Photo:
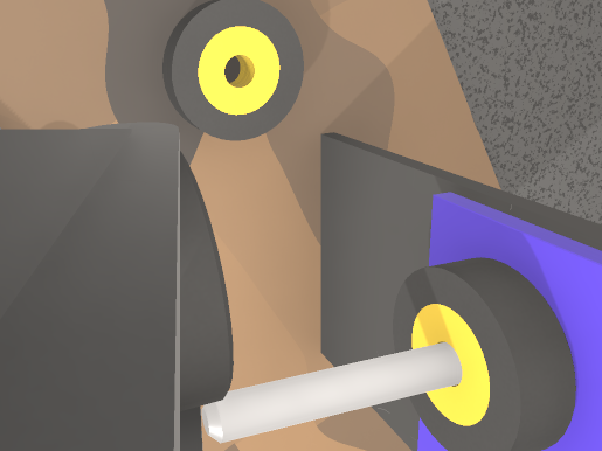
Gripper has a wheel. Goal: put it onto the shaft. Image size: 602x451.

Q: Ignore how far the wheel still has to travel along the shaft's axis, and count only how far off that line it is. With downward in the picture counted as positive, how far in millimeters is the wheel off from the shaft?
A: -25.8 mm
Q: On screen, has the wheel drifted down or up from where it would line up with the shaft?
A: Up
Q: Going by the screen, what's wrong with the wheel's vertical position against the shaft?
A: It's high
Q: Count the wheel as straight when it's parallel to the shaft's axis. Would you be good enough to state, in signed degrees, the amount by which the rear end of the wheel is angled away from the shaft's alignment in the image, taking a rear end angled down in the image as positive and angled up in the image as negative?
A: +2°
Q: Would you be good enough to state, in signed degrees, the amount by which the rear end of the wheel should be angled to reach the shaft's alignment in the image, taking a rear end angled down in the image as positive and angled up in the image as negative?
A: -2°
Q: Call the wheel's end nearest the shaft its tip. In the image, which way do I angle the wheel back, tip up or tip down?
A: Tip down
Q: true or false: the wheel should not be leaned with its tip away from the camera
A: false
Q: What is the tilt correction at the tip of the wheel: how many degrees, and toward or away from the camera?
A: 2° away from the camera
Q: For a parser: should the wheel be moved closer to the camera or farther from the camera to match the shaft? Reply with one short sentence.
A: It should be moved farther from the camera.
